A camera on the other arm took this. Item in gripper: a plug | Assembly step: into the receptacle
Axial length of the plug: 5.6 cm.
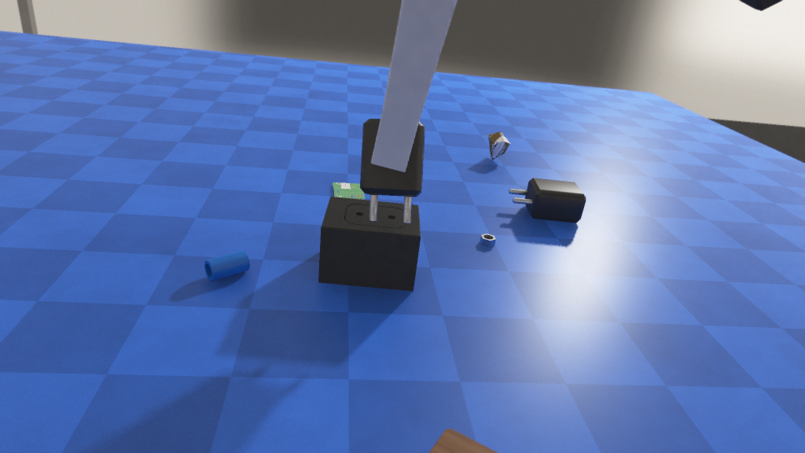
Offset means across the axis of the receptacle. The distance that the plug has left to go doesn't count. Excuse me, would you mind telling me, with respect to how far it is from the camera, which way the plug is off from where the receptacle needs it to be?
Too near the camera
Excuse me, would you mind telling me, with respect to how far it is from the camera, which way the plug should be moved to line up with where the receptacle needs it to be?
Farther from the camera
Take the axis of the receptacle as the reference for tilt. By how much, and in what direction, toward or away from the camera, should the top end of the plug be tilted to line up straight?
25° toward the camera
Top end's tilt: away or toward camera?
away
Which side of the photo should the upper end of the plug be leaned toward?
The right.
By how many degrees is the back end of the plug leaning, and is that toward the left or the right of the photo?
3°, toward the left.
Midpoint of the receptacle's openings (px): (375, 215)
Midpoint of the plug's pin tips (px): (389, 222)
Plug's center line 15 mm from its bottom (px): (391, 195)
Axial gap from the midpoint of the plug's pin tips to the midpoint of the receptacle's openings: 5.5 mm
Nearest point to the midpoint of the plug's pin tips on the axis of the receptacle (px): (376, 207)
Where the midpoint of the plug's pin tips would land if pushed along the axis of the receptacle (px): (388, 231)
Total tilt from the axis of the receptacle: 25°
